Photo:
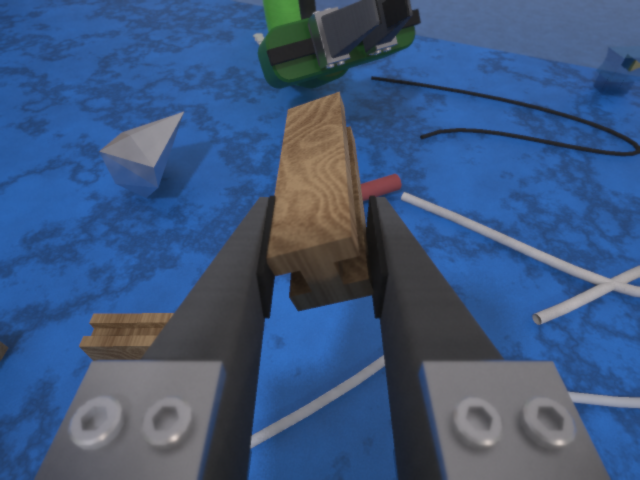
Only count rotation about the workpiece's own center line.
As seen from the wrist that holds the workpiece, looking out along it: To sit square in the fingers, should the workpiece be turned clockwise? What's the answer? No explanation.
yes
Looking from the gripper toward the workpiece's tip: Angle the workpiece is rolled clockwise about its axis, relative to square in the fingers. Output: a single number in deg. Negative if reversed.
-19
